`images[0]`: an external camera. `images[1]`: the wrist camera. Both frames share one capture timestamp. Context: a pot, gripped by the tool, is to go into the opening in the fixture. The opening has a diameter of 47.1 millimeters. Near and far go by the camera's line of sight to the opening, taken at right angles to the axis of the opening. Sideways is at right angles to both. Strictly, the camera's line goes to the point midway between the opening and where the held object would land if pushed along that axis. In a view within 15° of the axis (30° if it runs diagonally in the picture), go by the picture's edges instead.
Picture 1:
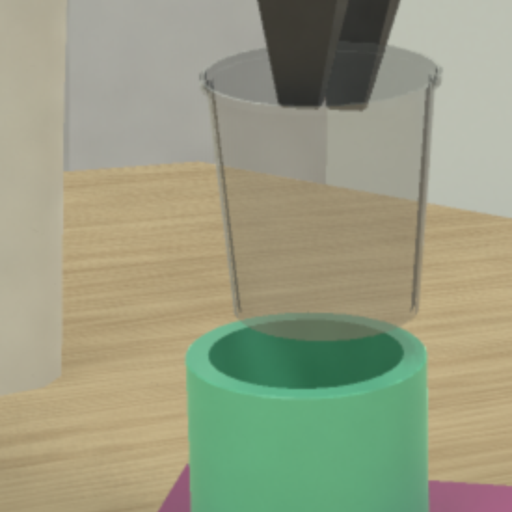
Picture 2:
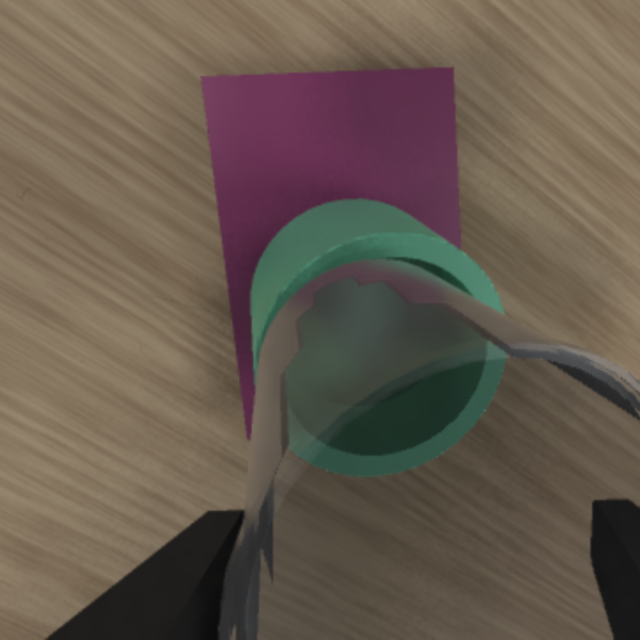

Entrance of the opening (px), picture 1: [305, 352]
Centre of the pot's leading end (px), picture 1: [326, 306]
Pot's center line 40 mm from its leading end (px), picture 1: [322, 148]
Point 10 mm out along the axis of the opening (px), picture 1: [304, 313]
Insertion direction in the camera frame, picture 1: [0.05, 0.96, 0.28]
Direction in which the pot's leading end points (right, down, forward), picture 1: [0.06, 0.95, 0.30]
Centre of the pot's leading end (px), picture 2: [371, 365]
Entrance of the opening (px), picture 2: [389, 358]
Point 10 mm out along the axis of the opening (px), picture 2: [400, 378]
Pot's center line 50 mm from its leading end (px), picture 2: [460, 530]
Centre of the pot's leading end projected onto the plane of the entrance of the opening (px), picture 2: [362, 346]
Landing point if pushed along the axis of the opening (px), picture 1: [326, 345]
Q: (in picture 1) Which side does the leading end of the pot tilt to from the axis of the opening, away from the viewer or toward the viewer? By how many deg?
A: Away, 1°
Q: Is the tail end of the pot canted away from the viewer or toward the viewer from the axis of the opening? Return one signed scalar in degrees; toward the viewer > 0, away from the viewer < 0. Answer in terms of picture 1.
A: +1
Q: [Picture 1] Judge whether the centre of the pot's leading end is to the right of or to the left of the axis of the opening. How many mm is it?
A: Right, 5.2 mm
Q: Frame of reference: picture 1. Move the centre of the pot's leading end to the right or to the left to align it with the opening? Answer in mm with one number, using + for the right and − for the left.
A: -5.2
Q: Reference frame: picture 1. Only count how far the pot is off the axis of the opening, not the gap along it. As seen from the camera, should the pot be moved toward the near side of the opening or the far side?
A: near
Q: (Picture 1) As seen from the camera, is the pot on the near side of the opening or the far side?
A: far
